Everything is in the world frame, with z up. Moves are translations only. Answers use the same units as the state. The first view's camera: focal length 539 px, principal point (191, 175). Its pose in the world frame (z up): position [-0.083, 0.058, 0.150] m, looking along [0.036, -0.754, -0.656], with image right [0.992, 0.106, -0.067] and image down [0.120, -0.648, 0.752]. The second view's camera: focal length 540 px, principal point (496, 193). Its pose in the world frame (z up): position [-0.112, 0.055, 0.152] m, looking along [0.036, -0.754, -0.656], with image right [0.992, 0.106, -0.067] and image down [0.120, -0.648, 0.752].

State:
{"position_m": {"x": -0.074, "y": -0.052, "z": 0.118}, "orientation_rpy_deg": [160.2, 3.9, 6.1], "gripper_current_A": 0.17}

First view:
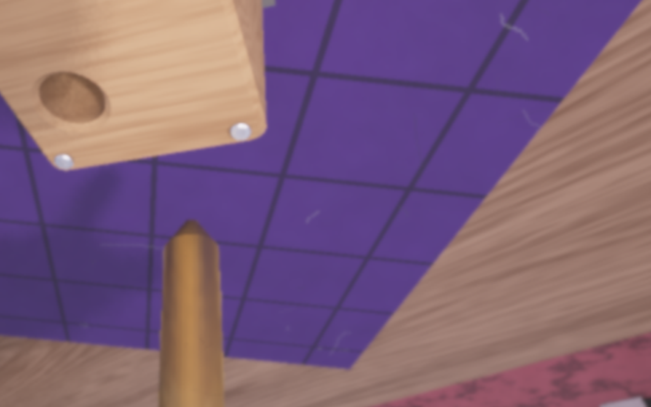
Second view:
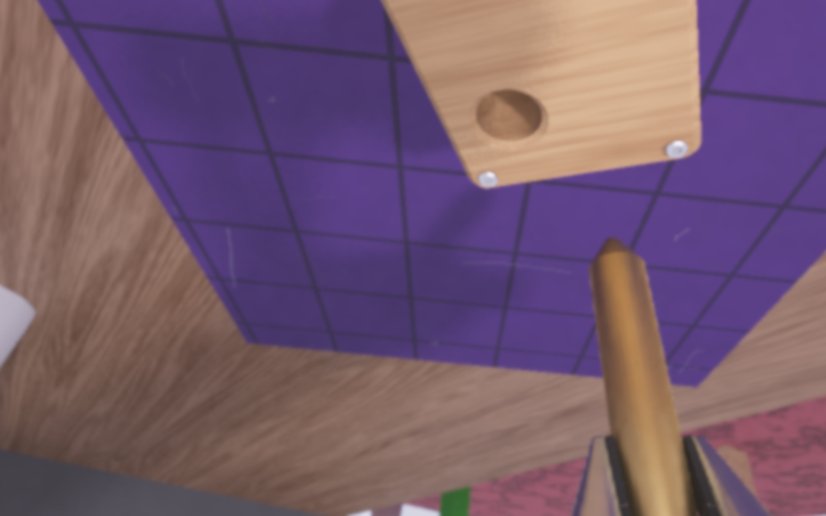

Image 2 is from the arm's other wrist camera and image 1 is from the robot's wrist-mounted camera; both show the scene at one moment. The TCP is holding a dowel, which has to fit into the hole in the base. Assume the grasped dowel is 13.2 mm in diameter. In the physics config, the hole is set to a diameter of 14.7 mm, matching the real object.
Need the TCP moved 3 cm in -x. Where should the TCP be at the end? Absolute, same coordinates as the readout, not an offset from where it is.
{"x": -0.104, "y": -0.052, "z": 0.118}

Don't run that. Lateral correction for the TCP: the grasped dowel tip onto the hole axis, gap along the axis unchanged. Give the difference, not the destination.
{"x": -0.030, "y": 0.028, "z": 0.000}
